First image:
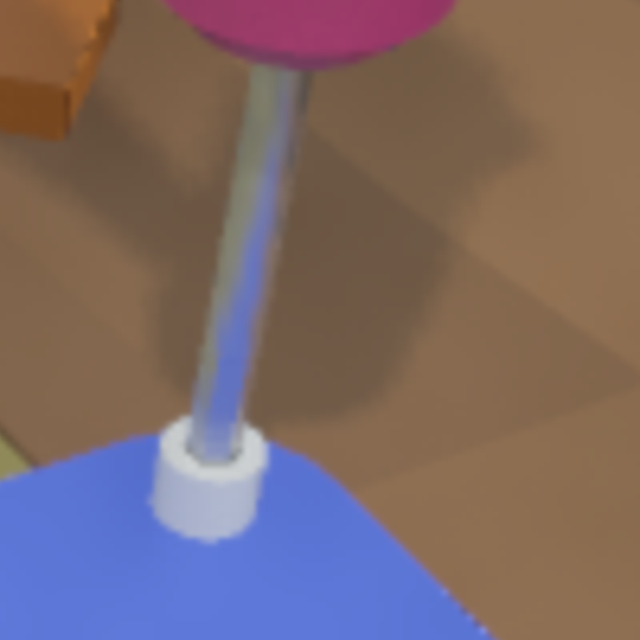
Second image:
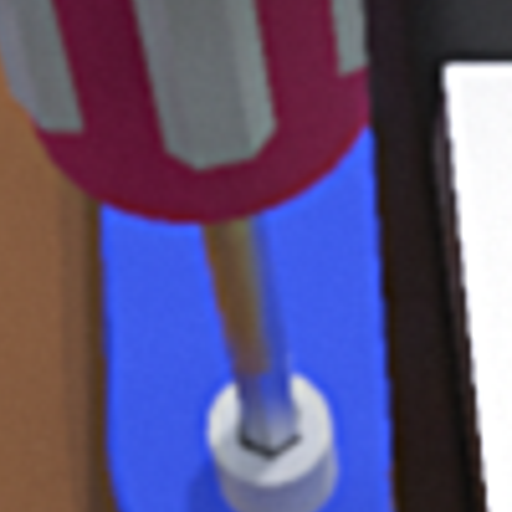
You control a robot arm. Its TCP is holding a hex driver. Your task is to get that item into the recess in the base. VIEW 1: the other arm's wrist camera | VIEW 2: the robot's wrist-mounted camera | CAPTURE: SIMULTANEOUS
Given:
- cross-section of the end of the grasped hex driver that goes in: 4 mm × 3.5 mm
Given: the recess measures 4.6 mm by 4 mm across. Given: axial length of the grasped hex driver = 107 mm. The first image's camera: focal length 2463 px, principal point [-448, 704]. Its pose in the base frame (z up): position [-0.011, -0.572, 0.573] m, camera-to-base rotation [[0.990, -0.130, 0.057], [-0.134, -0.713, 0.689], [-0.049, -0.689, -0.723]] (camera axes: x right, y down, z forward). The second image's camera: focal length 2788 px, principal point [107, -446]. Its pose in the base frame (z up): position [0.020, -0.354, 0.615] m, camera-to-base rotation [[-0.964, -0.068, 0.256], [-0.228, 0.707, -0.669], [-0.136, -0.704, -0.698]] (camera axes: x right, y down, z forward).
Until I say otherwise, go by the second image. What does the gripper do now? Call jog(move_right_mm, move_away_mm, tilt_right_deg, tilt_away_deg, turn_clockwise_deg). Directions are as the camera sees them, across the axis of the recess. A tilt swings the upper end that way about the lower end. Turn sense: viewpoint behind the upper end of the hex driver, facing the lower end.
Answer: jog(-0.2, -0.1, 0, 0, 0)
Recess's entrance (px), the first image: [213, 447]
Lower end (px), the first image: [212, 447]
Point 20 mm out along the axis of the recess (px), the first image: [255, 228]
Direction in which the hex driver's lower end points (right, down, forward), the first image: [0.05, 0.69, 0.72]
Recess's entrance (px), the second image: [269, 426]
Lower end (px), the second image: [271, 424]
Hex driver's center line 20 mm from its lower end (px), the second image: [240, 260]
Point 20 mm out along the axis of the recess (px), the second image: [236, 263]
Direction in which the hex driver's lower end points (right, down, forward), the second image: [0.13, 0.70, 0.70]
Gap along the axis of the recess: 0.2 mm
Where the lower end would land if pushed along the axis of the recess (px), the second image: [271, 425]
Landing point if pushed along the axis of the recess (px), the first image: [212, 448]

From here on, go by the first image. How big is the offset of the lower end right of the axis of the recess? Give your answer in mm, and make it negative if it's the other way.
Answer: -0.1
